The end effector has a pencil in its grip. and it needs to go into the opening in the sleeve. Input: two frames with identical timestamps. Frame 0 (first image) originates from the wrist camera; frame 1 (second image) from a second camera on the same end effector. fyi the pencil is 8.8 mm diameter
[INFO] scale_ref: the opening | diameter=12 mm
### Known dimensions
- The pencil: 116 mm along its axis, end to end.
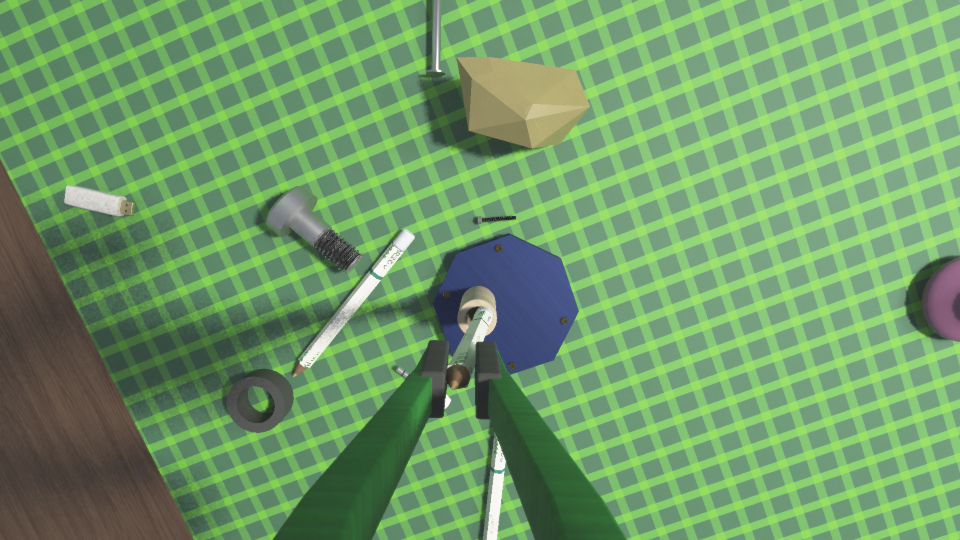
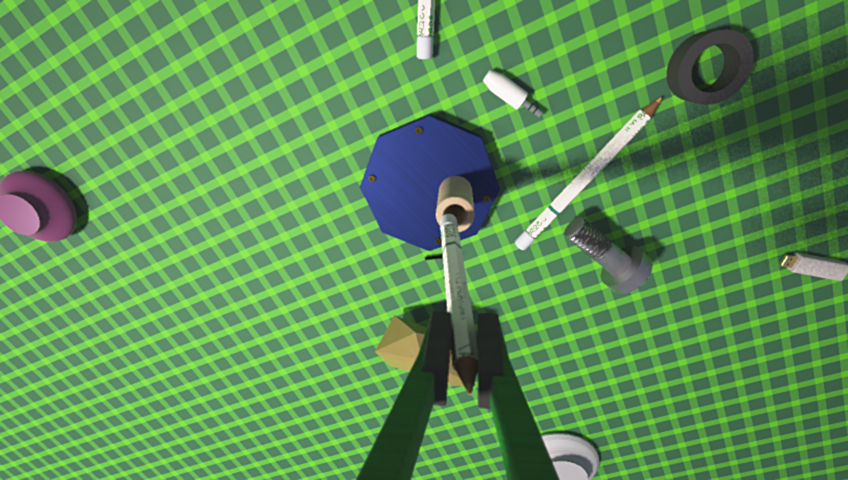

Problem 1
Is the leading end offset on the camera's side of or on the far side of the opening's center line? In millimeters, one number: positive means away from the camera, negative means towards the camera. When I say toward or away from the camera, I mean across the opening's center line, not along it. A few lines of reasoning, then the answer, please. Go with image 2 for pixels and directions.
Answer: Image 2: leading end at (448, 220), opening at (455, 215)
Image 1: leading end at (484, 314), opening at (477, 318)
Let g be the gap along the axis, d the offset away from image 2's camera, and s the offset to the right in image 2
s ≈ -3.4 mm
In image 2 it looks 3.0 mm out along the axis: 0.36 g + 0.93 d + 0.02 s = 3.0
In image 1 it looks -2.4 mm out along the axis: 0.24 g - 0.97 d + 0.02 s = -2.4
Solving: g = 1.4 mm, d = 2.8 mm
So: +2.8
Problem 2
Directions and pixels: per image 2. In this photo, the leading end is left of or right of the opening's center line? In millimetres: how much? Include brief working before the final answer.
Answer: Leading end at (448, 220), opening at (455, 215)
Gap along the axis ≈ 1.4 mm
Pushed straight in, it lands at (448, 219)
Its miss has a component of 6.5 px left
Scale that way ≈ 1.91 px/mm
Offset = 6.5 / 1.91 = 3.4 mm
So: 3.4 mm left
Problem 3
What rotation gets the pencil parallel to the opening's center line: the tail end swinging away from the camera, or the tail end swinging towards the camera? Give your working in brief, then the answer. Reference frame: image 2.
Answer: Leading end at (448, 220)
50 mm back along its center line: (454, 271)
If it were straight, that would be at (446, 265)
The difference has a component of 5.2 px away from the camera
At about 2.11 px/mm, that's 5.2 / 2.11 = 2.5 mm
Its tail end leans asin(2.5 / 50) = 3° that way, so its leading end points towards the camera
So: Towards
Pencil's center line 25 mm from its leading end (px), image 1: (480, 324)
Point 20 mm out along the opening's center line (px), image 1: (476, 329)
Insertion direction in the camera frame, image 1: [0.03, -0.14, 0.99]
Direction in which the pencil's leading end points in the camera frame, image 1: [0.10, -0.09, 0.99]
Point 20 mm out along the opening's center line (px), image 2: (454, 230)
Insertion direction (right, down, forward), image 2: [0.07, -0.42, 0.91]
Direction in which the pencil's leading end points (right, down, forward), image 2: [0.00, -0.46, 0.89]
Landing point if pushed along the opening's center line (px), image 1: (484, 314)
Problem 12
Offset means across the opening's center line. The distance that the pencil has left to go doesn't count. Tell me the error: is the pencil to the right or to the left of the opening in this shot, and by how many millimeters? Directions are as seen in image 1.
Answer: To the right, 3.6 millimeters
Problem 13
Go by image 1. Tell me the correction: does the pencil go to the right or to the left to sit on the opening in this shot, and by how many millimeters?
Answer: To the left, 3.6 millimeters
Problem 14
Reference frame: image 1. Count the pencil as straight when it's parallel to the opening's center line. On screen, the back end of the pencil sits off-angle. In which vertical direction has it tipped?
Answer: Up
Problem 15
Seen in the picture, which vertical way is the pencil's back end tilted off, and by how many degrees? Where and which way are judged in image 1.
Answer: Up, 3°
